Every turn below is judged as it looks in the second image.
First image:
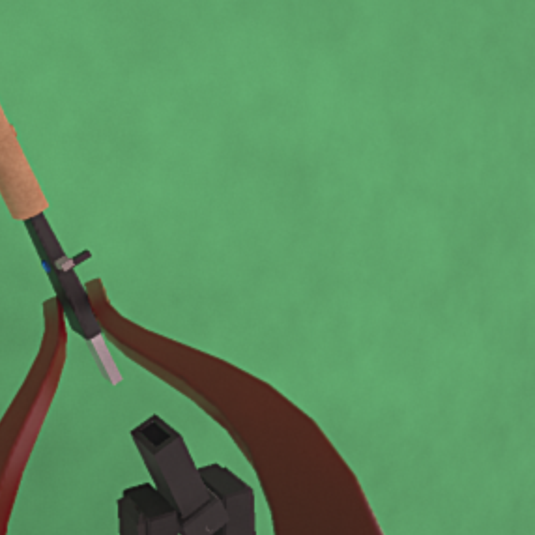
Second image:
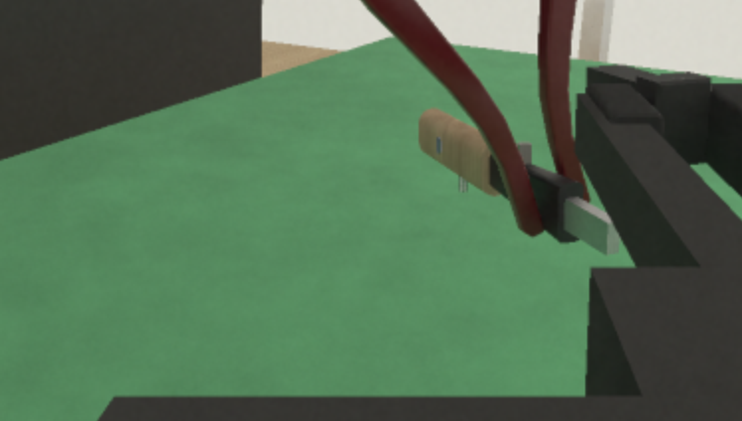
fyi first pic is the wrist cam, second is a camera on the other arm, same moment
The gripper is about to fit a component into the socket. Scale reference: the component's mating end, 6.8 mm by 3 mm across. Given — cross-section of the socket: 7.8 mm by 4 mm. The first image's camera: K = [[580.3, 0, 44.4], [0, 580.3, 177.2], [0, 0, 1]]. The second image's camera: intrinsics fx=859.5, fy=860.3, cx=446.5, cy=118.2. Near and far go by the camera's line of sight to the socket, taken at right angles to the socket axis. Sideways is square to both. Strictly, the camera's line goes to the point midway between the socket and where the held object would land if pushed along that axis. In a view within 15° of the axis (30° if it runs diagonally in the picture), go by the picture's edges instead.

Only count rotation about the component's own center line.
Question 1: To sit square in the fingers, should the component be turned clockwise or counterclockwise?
counterclockwise
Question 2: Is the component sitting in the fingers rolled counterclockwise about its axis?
no
